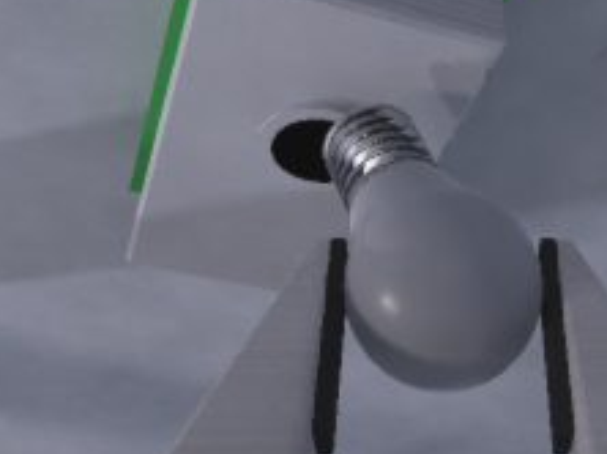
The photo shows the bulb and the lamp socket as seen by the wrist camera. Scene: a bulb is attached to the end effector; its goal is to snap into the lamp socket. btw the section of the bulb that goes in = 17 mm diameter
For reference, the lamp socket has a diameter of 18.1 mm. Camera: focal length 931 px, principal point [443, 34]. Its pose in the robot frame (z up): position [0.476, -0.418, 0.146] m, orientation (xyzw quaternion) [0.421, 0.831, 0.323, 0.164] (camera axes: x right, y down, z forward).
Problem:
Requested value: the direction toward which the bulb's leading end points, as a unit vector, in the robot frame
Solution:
[0.34, -0.21, -0.92]

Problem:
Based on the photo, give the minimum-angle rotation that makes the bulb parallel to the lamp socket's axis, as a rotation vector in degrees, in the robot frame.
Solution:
[13, 20, 0]

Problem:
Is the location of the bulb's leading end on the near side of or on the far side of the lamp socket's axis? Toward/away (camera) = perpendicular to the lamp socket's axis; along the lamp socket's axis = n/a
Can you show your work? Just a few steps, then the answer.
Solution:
Leading end at [367, 140], lamp socket at [319, 152]
Gap along the axis ≈ 5.2 mm
Pushed straight in, it lands at [369, 118]
Its miss has a component of 38.3 px to the near side
Scale that way ≈ 3.64 px/mm
Offset = 38.3 / 3.64 = 10.5 mm
=> near side

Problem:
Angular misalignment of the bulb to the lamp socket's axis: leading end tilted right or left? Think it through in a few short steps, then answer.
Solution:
Leading end at [367, 140]
30 mm back along its center line: [429, 260]
If it were straight, that would be at [356, 291]
The difference has a component of 69.4 px right
At about 6.66 px/mm, that's 69.4 / 6.66 = 10.4 mm
Its rear end leans asin(10.4 / 30) = 20° that way, so its leading end points left
=> left

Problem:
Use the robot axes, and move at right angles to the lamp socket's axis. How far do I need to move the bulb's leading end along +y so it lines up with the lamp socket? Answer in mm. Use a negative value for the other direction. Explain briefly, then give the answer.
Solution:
Move right ≈ -8.3 mm, along [-0.47, 0.88, 0.00]
Move to the far side ≈ 10.5 mm, along [0.88, 0.47, 0.00]
y: -8.3 × 0.88 + 10.5 × 0.47 = -2.4 mm
=> -2.4

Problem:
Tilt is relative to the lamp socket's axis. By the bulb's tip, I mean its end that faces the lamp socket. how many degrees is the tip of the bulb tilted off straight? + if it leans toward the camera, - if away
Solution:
-12°

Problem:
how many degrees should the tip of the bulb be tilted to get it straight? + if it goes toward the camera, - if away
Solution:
+12°

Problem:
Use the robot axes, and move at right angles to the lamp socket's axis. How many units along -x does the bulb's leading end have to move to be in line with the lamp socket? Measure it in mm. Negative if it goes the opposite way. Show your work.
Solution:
Move right ≈ -8.3 mm, along [-0.47, 0.88, 0.00]
Move to the far side ≈ 10.5 mm, along [0.88, 0.47, 0.00]
x: -8.3 × -0.47 + 10.5 × 0.88 = 13.1 mm
=> -13.1

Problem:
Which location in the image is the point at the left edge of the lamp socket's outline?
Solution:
[270, 147]

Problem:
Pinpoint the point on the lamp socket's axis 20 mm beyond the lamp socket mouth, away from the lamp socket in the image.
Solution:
[308, 242]

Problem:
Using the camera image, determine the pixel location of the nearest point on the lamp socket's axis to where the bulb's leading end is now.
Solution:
[317, 174]
